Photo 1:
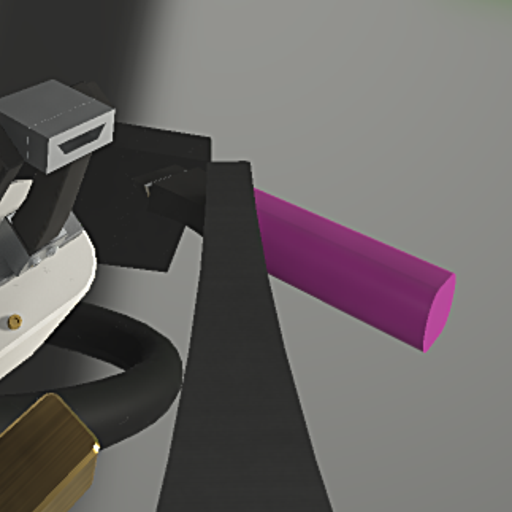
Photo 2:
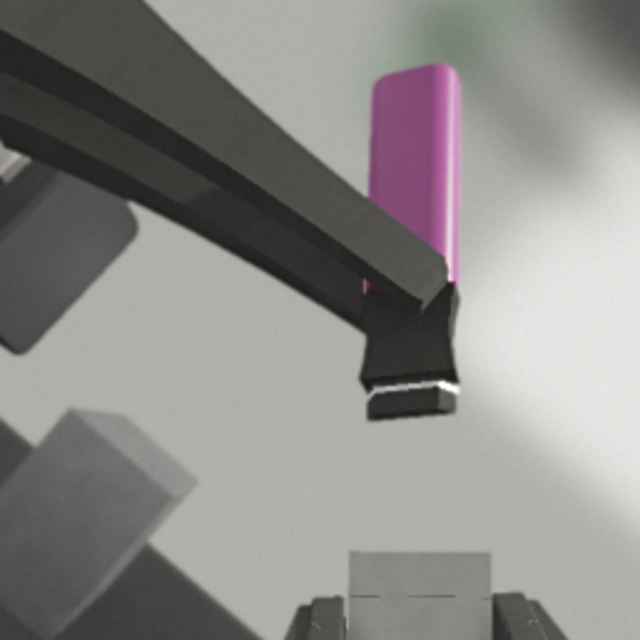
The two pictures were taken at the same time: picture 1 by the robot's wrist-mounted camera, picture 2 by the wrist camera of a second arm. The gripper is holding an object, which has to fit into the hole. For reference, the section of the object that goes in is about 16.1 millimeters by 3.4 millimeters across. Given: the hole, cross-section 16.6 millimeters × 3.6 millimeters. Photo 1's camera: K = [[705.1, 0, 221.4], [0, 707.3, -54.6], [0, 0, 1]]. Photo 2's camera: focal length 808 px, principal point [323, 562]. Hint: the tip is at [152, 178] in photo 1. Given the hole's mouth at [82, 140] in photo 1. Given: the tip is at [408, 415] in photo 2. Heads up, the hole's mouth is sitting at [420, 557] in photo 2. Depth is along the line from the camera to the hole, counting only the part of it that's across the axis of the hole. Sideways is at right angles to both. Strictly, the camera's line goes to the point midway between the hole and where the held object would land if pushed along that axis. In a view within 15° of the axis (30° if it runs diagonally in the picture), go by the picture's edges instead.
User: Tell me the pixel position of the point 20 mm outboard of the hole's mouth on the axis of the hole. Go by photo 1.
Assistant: [141, 172]
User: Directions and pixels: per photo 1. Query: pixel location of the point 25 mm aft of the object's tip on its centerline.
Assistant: [243, 220]
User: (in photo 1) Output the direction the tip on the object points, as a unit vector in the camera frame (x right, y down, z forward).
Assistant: [-0.81, -0.17, 0.56]
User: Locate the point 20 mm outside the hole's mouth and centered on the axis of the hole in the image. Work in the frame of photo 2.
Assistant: [421, 440]
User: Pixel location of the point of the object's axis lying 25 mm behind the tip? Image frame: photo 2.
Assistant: [411, 285]
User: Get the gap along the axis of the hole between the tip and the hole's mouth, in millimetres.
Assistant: 25.1
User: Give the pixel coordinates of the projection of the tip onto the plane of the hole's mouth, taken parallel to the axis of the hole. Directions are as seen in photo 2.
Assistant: [406, 559]
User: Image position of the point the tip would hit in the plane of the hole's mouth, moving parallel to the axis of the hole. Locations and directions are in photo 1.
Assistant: [75, 137]
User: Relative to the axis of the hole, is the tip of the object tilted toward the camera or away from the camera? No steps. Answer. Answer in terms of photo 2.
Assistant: toward
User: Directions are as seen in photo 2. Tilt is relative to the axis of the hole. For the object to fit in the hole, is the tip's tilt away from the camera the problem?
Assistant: No
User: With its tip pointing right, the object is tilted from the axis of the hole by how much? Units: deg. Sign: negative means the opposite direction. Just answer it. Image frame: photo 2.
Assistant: 0
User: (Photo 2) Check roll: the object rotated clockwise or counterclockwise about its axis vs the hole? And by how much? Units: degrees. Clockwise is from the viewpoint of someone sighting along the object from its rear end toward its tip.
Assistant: 11° clockwise
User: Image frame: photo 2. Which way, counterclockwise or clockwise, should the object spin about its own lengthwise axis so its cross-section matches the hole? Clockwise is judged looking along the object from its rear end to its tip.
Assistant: counterclockwise
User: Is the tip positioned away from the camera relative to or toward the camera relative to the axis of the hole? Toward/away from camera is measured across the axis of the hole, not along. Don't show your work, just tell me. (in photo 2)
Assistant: away
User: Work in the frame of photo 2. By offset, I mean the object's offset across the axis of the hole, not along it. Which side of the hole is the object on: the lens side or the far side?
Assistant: the far side
